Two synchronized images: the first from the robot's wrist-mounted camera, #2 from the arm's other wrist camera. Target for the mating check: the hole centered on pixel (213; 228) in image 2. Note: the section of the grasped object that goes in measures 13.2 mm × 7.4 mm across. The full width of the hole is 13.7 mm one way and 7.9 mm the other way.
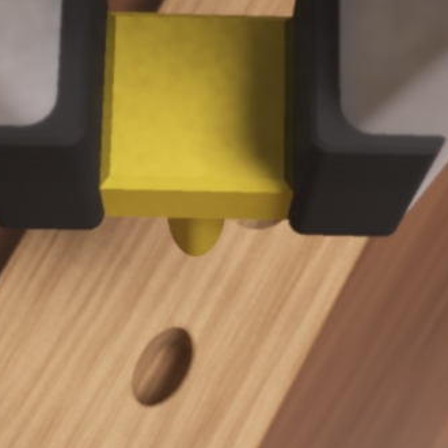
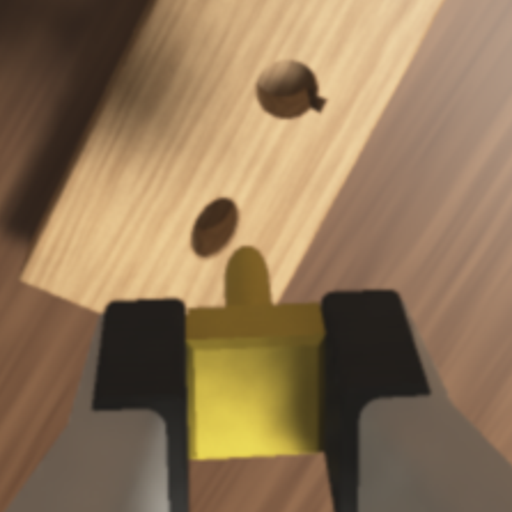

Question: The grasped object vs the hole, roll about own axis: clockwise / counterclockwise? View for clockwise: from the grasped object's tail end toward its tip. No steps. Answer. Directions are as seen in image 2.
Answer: Counterclockwise
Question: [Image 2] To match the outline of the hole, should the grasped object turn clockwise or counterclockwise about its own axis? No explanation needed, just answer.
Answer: Clockwise
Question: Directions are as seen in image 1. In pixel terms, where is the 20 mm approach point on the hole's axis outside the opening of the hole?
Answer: (156, 335)
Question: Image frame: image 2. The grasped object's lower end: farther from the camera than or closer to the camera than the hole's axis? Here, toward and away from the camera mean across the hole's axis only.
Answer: Closer
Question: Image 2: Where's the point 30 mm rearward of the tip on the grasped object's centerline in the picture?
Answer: (256, 395)
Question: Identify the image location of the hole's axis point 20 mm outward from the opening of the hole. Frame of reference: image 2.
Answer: (213, 279)
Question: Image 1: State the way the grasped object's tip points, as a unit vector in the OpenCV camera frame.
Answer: [-0.01, 0.22, 0.98]
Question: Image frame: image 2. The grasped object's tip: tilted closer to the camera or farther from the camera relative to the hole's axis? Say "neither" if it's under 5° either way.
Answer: neither
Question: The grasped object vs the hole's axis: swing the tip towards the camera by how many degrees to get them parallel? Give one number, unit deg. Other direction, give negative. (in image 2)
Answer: -0.6
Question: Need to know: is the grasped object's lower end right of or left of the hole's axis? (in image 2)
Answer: Right
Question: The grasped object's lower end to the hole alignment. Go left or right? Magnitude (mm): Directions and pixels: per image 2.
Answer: Left, 6 mm
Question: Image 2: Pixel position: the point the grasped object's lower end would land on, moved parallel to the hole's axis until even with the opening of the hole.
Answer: (241, 174)
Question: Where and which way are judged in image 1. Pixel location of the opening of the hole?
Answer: (162, 365)
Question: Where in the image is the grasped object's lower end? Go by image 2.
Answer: (246, 282)
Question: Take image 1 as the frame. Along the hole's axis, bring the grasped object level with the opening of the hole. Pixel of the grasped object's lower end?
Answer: (199, 296)
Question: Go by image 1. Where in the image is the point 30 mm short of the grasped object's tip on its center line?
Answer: (198, 102)
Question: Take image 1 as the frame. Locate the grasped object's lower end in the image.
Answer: (196, 205)
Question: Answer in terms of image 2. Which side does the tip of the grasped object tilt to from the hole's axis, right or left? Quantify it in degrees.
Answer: Left, 1.1°
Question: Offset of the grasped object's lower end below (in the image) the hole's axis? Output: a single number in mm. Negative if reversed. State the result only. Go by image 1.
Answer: -11
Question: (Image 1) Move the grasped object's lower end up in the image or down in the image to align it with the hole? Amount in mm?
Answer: Down, 11 mm
